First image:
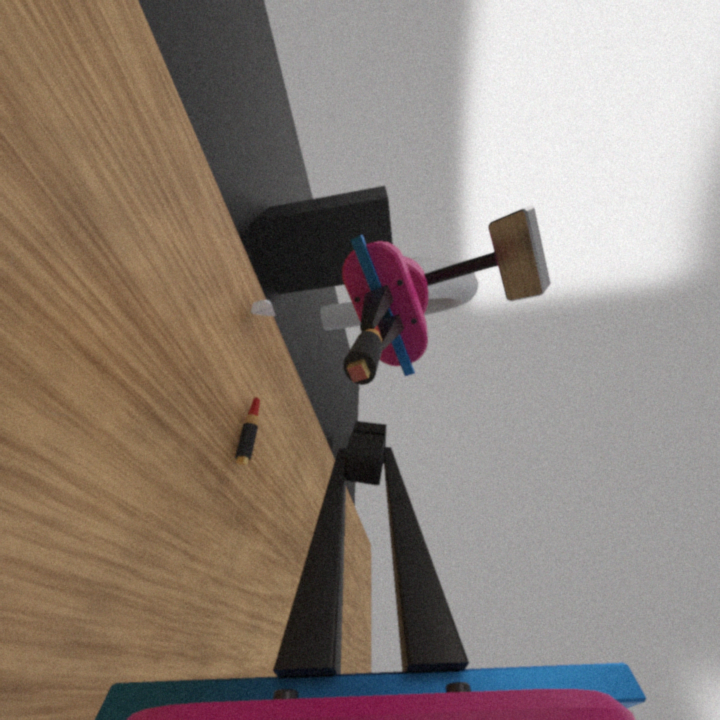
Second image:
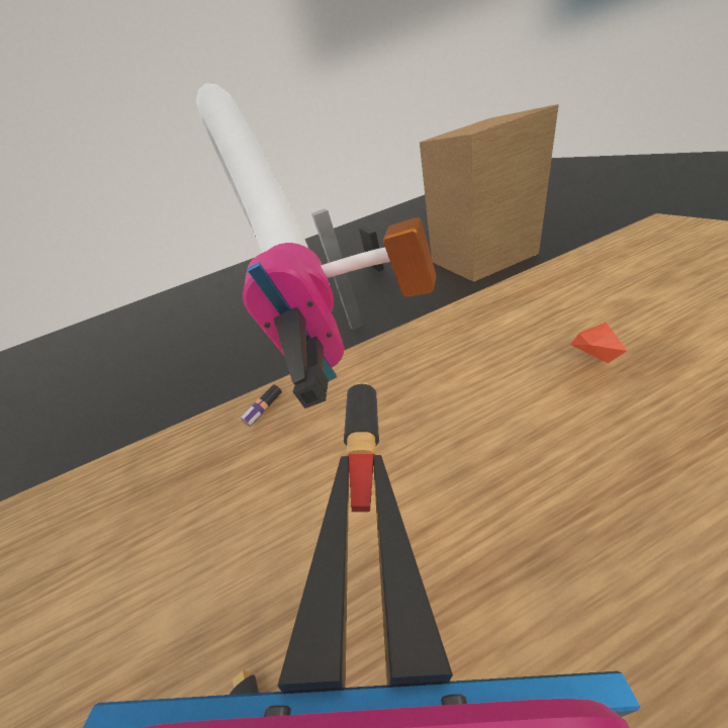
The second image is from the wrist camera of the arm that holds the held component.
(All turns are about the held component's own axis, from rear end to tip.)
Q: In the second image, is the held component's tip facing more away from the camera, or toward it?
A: Away
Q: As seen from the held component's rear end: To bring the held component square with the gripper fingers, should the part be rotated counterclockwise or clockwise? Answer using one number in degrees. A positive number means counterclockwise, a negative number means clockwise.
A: 0
